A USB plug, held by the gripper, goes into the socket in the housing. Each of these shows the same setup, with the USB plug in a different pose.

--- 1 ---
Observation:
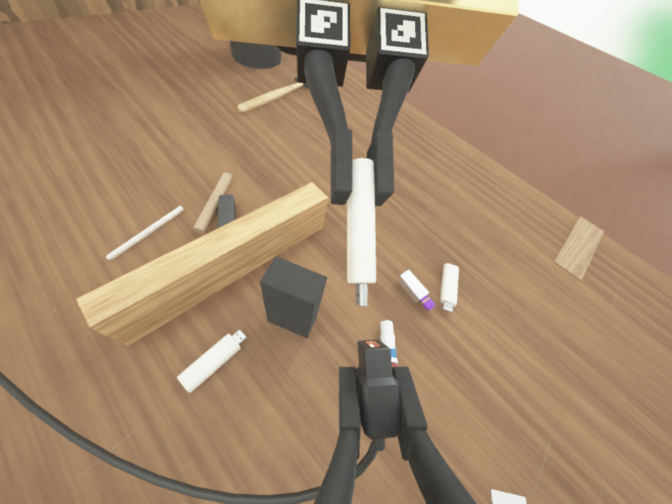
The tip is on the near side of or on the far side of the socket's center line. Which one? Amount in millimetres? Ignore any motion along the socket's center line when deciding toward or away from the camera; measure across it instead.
1.2 mm to the near side
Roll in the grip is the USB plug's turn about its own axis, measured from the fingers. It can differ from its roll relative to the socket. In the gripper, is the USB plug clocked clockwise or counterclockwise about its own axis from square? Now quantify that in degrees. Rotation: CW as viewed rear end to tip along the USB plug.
0°

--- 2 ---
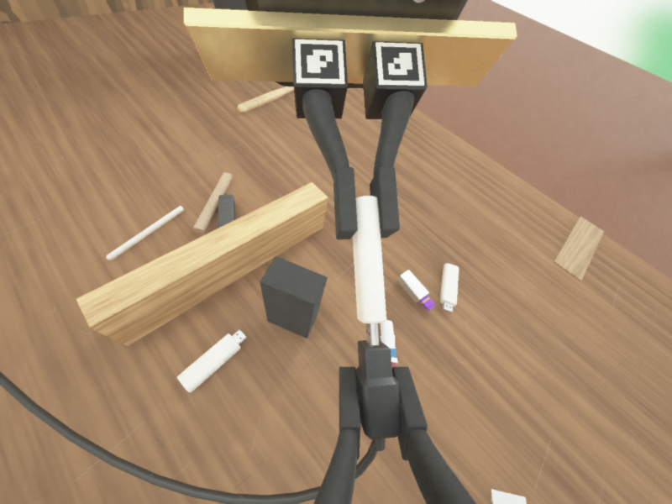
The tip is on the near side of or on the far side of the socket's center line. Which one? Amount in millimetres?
0.0 mm
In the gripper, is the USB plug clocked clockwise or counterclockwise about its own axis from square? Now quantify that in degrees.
0°

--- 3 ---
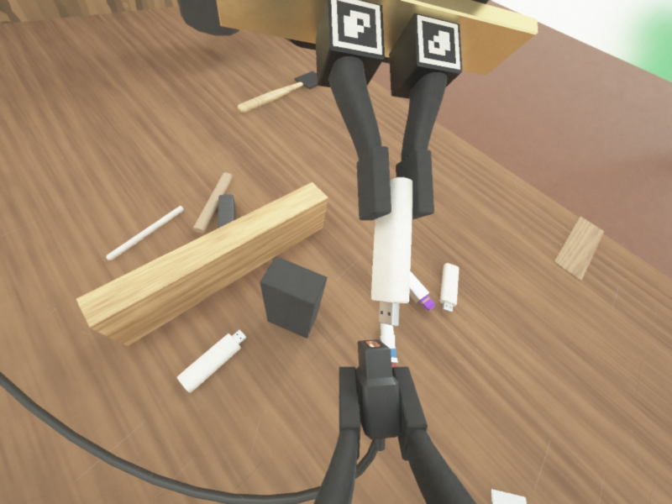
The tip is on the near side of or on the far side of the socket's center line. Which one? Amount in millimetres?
0.2 mm to the near side
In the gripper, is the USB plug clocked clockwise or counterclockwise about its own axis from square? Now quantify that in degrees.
12° counterclockwise

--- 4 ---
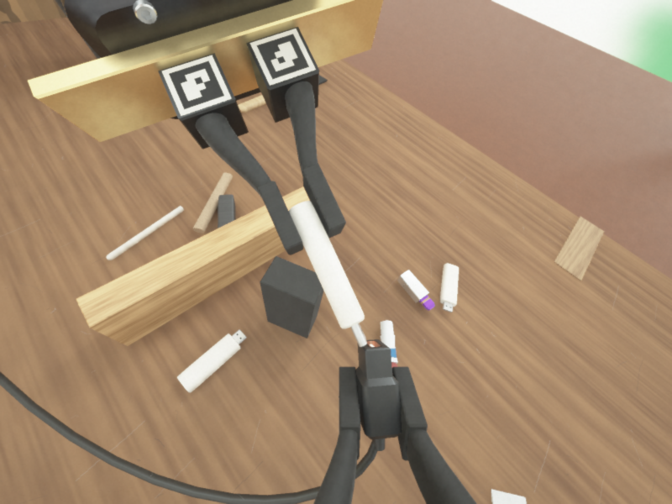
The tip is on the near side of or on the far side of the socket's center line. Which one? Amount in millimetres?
3.0 mm to the near side
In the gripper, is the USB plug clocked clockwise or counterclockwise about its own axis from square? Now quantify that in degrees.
9° clockwise

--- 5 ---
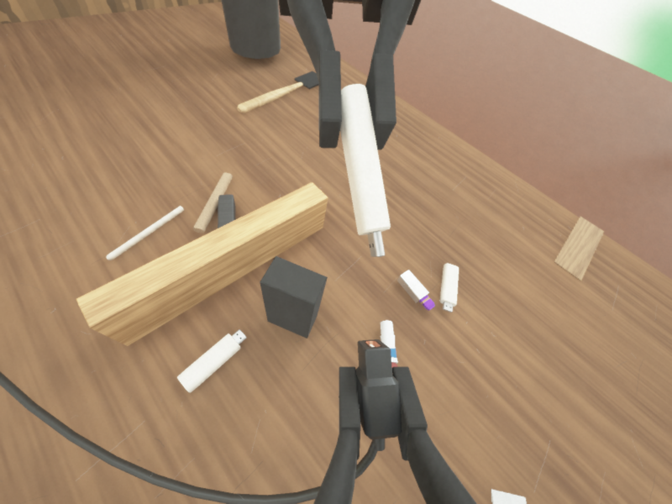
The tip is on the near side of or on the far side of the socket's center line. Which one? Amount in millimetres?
10.7 mm to the near side
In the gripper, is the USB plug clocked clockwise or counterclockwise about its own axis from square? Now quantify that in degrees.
1° counterclockwise

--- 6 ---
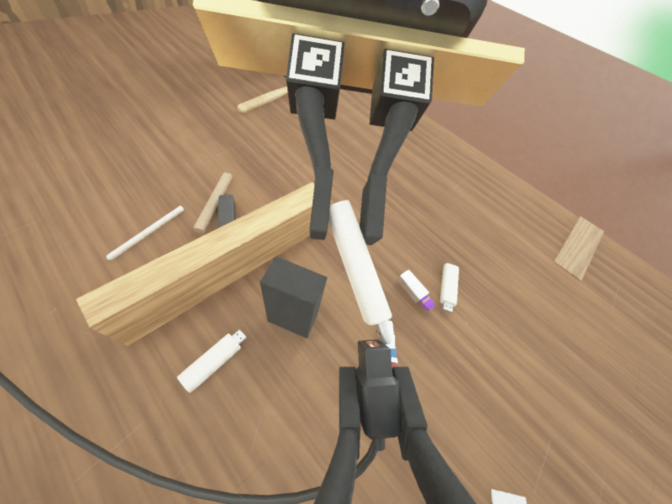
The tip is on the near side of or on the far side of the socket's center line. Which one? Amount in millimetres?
1.0 mm to the far side
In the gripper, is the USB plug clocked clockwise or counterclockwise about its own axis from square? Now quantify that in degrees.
0°

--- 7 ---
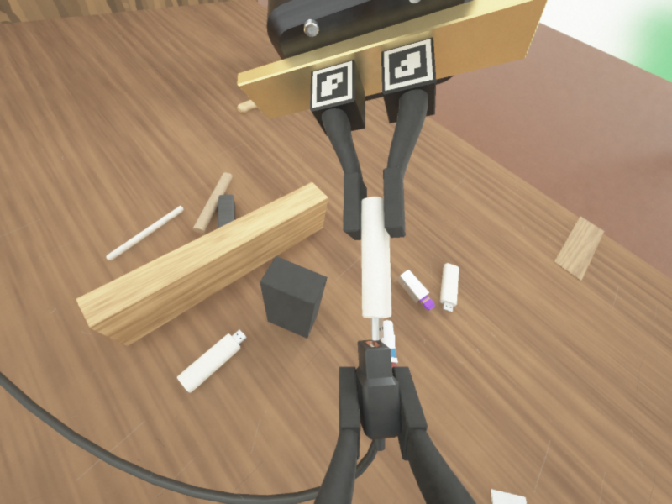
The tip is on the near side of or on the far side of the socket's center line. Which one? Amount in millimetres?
2.3 mm to the far side
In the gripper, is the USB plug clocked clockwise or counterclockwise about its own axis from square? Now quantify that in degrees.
5° clockwise

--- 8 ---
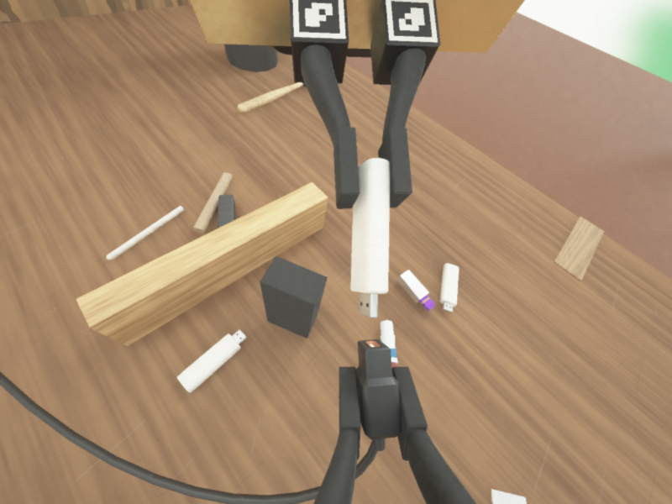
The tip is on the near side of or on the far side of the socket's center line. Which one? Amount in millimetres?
6.0 mm to the near side
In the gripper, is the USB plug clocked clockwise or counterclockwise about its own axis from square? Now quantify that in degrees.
18° counterclockwise
